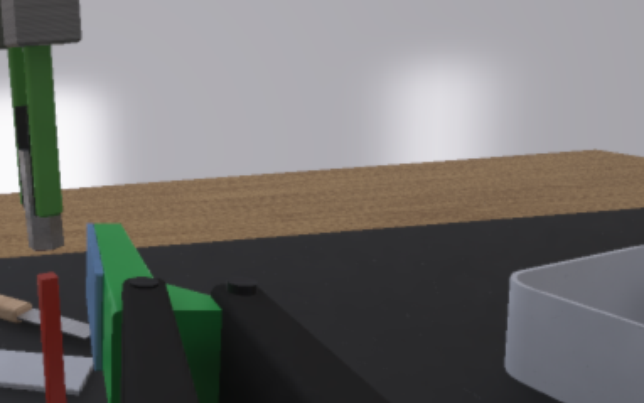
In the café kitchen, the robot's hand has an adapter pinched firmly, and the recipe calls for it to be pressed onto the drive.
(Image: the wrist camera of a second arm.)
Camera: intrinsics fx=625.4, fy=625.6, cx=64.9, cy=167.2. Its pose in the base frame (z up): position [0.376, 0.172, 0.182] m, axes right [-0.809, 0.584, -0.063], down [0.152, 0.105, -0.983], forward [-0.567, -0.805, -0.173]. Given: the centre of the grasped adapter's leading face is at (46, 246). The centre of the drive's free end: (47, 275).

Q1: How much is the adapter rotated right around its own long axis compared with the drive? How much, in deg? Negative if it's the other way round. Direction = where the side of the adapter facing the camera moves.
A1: 1

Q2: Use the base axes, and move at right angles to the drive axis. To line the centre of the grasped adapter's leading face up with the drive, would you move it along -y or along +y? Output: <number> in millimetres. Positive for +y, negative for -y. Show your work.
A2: Move right ≈ -0.5 mm, along [-0.84, 0.54, 0.00]
Move farther from the camera ≈ 2.1 mm, along [-0.54, -0.84, 0.00]
y: -0.5 × 0.54 + 2.1 × -0.84 = -2.0 mm
=> -2.0

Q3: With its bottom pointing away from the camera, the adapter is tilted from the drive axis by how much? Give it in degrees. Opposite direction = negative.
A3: -2

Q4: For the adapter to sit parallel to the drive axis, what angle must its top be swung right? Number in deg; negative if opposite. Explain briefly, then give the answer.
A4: Bottom at (46, 246)
10 mm back along its center line: (43, 219)
If it were straight, that would be at (44, 219)
The difference has a component of 1.0 px left
At about 2.83 px/mm, that's 1.0 / 2.83 = 0.4 mm
Its top leans asin(0.4 / 10) = 2° that way, so its bottom points right
=> 2

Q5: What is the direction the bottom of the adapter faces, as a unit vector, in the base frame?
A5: [-0.01, 0.05, -1.00]

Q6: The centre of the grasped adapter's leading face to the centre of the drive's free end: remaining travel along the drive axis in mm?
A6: 11.7 mm

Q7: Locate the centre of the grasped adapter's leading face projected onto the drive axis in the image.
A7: (45, 245)

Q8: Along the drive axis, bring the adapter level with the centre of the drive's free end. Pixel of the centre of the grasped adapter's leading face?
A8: (48, 277)

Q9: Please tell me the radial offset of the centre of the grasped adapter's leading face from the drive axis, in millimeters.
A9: 2.2
